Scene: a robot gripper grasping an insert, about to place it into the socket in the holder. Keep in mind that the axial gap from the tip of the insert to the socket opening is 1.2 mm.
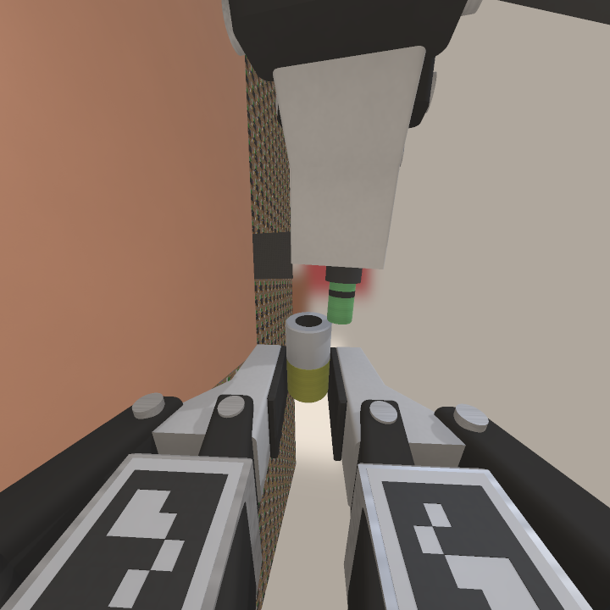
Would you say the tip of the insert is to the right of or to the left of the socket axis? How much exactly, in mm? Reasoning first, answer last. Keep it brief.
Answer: Tip at (339, 320), socket at (308, 320)
Gap along the axis ≈ 1.2 mm
Pushed straight in, it lands at (338, 324)
Its miss has a component of 30.4 px to the right
Scale that way ≈ 3.61 px/mm
Offset = 30.4 / 3.61 = 8.4 mm
=> Right, 8.4 mm

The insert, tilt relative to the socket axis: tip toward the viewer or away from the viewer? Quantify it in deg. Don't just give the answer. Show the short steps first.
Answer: Tip at (339, 320)
10 mm back along its center line: (342, 283)
If it were straight, that would be at (341, 284)
The difference has a component of 1.3 px away from the viewer
At about 1.1 px/mm, that's 1.3 / 1.1 = 1.2 mm
Its rear end leans asin(1.2 / 10) = 7° that way, so its tip points toward the viewer
=> Toward, 7 degrees

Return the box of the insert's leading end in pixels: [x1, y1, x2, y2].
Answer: [326, 316, 351, 324]

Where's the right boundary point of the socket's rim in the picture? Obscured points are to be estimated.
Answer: (322, 321)

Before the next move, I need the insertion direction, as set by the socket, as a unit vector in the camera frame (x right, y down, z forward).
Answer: [0.00, 0.93, 0.37]

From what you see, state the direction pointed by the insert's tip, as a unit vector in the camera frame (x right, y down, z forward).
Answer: [-0.04, 0.97, 0.26]

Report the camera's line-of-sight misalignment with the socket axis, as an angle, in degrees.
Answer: 64 degrees
